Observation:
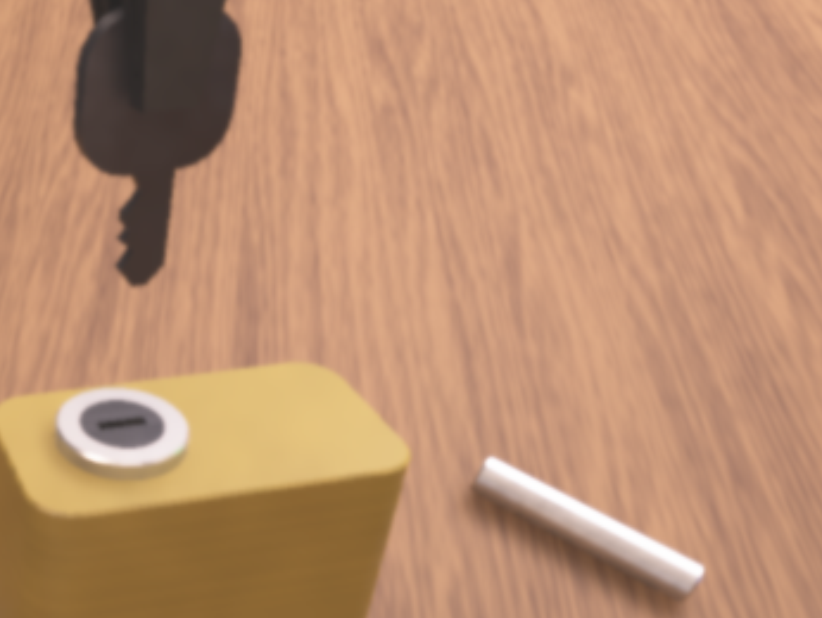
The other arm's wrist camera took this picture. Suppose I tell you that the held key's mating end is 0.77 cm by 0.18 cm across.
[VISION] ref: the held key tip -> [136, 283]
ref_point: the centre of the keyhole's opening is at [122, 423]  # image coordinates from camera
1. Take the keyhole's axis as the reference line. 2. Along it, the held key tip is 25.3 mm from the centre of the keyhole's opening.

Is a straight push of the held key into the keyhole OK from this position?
Not yet. Roll the held key 5° clockwise, as seen from its back end. Then guide it straight in.
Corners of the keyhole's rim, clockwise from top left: [96, 422], [143, 416], [147, 424], [100, 430]
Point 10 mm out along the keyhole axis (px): [127, 370]
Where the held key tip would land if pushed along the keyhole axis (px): [121, 423]
